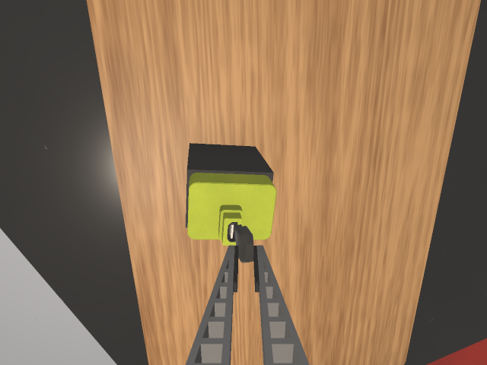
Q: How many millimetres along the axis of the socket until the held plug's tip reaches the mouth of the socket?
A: 11.6 mm

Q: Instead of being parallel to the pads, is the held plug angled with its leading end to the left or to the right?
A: left

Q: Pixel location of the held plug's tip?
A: (237, 233)

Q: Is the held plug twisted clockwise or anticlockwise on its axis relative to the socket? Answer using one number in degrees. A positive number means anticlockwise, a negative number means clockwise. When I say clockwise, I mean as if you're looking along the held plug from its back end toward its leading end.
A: 5

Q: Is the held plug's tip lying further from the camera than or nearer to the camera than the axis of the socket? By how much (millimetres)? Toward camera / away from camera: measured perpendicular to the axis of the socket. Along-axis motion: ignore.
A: 4.5 mm nearer

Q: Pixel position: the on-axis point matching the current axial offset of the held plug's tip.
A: (233, 240)

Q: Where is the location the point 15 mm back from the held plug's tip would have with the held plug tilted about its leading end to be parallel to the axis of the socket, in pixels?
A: (240, 245)

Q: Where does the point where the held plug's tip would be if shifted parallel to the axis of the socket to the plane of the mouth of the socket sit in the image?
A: (236, 225)

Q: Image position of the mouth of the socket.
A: (232, 232)

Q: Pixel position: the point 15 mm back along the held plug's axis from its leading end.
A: (244, 244)

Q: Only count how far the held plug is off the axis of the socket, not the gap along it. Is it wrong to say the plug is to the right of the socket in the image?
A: No

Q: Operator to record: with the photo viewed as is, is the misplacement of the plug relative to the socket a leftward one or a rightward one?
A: Rightward

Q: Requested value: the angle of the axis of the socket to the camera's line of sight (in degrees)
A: 30

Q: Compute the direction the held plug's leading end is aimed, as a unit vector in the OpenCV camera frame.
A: [-0.29, -0.31, 0.90]
